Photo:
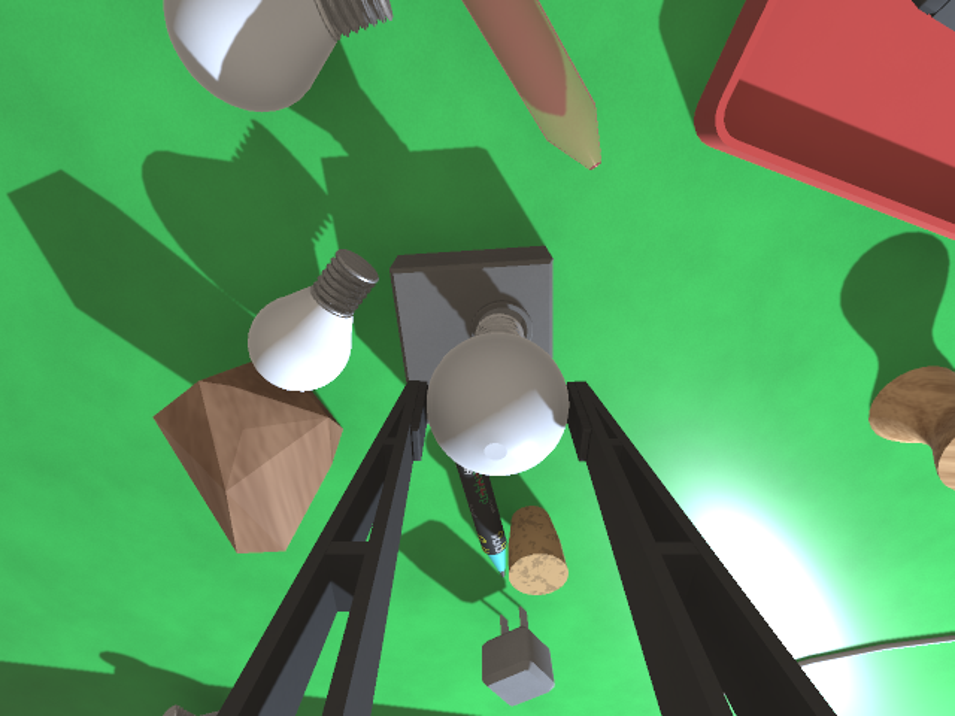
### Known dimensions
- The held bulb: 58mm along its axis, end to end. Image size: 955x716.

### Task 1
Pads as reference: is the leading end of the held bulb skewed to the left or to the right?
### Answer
Right
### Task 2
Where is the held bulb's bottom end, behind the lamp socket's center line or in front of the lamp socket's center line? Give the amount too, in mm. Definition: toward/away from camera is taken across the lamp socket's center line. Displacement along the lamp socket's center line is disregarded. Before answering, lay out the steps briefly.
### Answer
Leading end at (499, 334), lamp socket at (501, 332)
Gap along the axis ≈ 2.9 mm
Pushed straight in, it lands at (499, 331)
Its miss has a component of 1.3 px toward the viewer
Scale that way ≈ 2.64 px/mm
Offset = 1.3 / 2.64 = 0.5 mm
So: In front, 0.5 mm
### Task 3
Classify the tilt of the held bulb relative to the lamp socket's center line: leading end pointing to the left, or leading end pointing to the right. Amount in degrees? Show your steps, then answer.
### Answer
Leading end at (499, 334)
50 mm back along its center line: (496, 429)
If it were straight, that would be at (509, 414)
The difference has a component of 14.8 px to the left
At about 4.02 px/mm, that's 14.8 / 4.02 = 3.7 mm
Its rear end leans asin(3.7 / 50) = 4° that way, so its leading end points to the right
So: Right, 4°
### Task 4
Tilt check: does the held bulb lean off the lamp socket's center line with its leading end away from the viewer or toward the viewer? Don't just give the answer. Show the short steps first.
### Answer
Leading end at (499, 334)
50 mm back along its center line: (496, 429)
If it were straight, that would be at (509, 414)
The difference has a component of 14.2 px away from the viewer
At about 3.36 px/mm, that's 14.2 / 3.36 = 4.2 mm
Its rear end leans asin(4.2 / 50) = 5° that way, so its leading end points toward the viewer
So: Toward
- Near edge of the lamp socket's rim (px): (498, 308)
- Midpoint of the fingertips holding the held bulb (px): (496, 395)
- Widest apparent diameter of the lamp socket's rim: 51 px
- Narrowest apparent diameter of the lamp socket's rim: 47 px
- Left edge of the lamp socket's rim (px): (476, 335)
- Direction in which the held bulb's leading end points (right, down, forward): [0.06, -0.52, 0.85]
